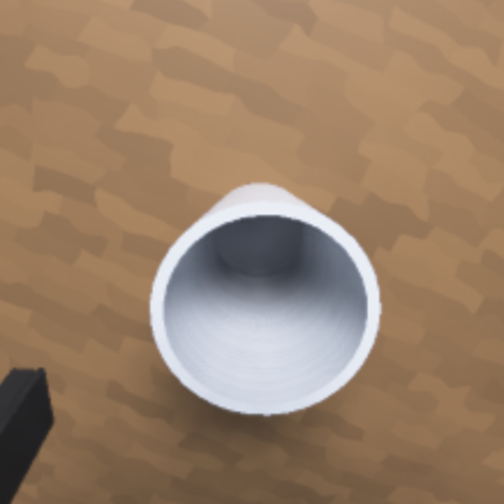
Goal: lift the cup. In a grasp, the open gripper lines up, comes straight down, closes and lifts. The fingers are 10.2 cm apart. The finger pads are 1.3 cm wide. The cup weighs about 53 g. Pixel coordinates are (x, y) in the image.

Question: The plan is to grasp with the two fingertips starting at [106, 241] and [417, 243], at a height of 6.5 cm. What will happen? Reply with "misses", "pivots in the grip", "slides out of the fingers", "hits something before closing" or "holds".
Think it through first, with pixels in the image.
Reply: Way in: clear.
The fingers overlap it by 2.9 cm from their tips.
Width at the pads: 6.1 cm
Once gripped, the pads press on it about 5° from head-on.
Weight: about 53 g
Center of mass: [261, 264], 1.4 cm horizontally from the middle of where it's gripped
The pads can hold that.
Answer: holds
